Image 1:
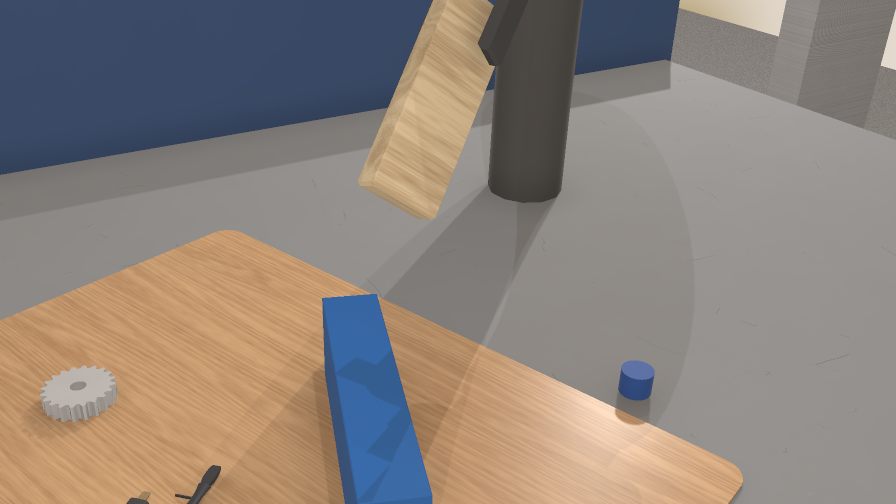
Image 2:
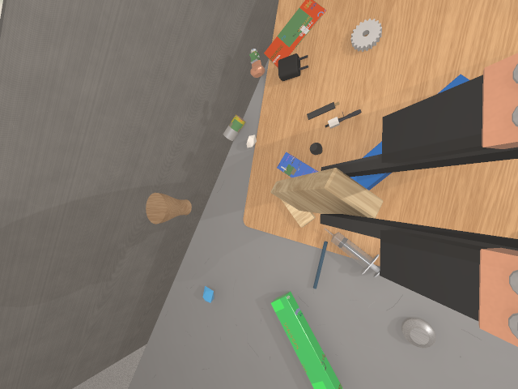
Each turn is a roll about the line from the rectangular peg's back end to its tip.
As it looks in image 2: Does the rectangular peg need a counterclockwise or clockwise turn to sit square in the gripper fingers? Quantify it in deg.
Counterclockwise, 29.8°

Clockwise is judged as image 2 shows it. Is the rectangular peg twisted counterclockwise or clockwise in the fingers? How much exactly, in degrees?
Clockwise, 29.8°
